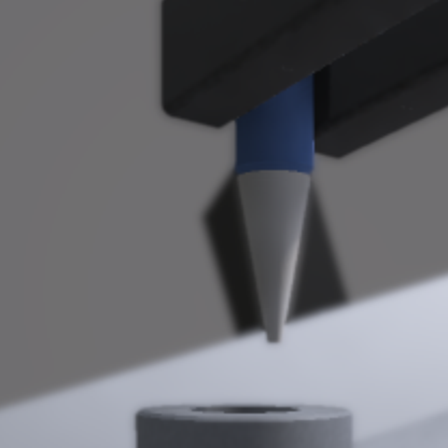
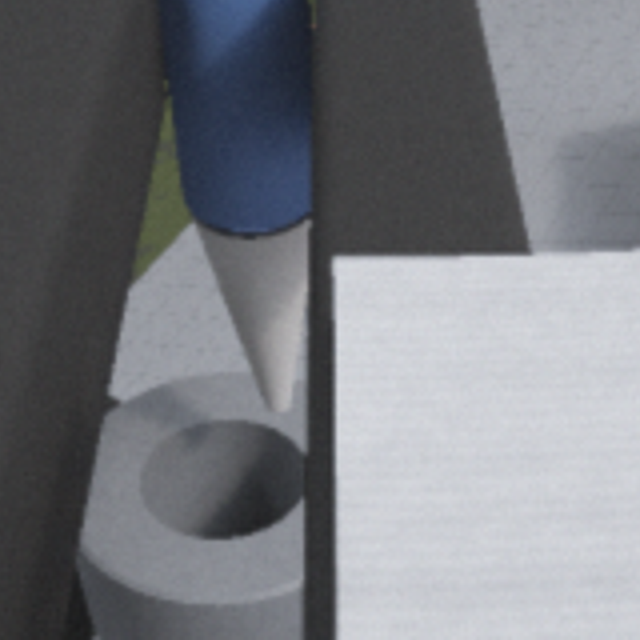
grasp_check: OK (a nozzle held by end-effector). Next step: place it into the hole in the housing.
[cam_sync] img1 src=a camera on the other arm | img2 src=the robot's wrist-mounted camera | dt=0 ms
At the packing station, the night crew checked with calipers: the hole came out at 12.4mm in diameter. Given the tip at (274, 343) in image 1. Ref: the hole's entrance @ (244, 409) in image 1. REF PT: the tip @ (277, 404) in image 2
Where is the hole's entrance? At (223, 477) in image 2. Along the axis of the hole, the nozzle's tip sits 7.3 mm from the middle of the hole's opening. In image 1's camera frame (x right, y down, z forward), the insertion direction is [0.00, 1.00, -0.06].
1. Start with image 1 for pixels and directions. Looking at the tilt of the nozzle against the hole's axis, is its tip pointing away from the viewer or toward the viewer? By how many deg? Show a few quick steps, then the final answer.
Tip at (274, 343)
20 mm back along its center line: (274, 170)
If it were straight, that would be at (274, 169)
The difference has a component of 0.7 px away from the viewer
At about 1.61 px/mm, that's 0.7 / 1.61 = 0.4 mm
Its tail end leans asin(0.4 / 20) = 1° that way, so its tip points toward the viewer
Answer: Toward, 1 degree

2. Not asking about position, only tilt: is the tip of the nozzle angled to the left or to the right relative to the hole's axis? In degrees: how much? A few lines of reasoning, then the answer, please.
Tip at (274, 343)
20 mm back along its center line: (274, 170)
If it were straight, that would be at (274, 169)
The difference has a component of 0.6 px to the left
At about 8.66 px/mm, that's 0.6 / 8.66 = 0.1 mm
Its tail end leans asin(0.1 / 20) = 0° that way
Answer: 0 degrees

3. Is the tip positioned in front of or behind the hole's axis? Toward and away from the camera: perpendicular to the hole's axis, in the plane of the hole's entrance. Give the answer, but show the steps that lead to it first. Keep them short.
Image 1: tip at (274, 343), hole at (244, 409)
Image 2: tip at (277, 404), hole at (223, 477)
Let g be the gap along the axis, d the offset away from image 1's camera, and s the offset to the right in image 1
s ≈ 3.4 mm
In image 1 it looks 7.5 mm out along the axis: 1.0 g + 0.07 d = 7.5
In image 2 it looks 4.6 mm across the axis (right is positive): 0.72 d + 0.69 s = 4.6
Solving: g = 7.3 mm, d = 3.1 mm
Answer: Behind

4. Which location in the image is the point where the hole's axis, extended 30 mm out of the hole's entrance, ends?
(245, 140)

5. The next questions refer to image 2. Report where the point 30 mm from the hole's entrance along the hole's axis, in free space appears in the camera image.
(173, 166)

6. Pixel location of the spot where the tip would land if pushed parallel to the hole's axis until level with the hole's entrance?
(286, 471)

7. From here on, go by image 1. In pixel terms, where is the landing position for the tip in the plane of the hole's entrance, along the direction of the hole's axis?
(274, 407)
